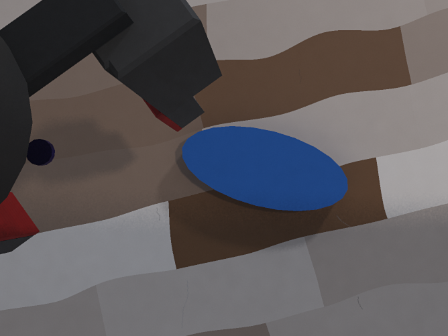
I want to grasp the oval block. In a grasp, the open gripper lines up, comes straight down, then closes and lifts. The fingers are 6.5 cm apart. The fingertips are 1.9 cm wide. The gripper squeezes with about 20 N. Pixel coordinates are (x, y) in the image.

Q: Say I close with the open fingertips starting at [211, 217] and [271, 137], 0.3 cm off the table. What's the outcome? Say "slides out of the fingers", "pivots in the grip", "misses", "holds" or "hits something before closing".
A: hits something before closing
